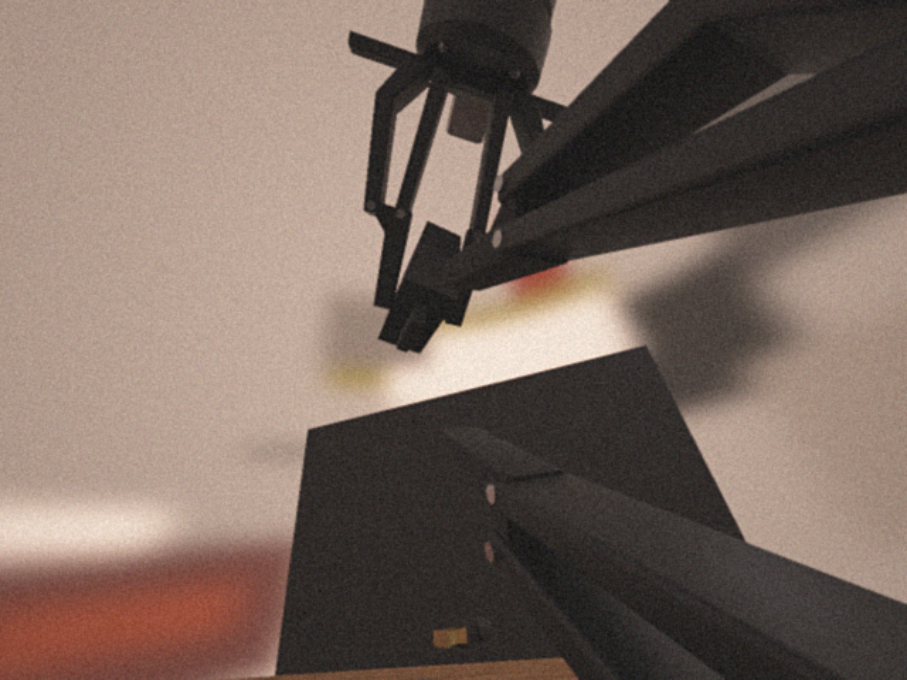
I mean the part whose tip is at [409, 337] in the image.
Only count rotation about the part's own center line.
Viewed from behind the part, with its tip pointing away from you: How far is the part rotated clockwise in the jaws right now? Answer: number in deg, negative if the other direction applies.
-10
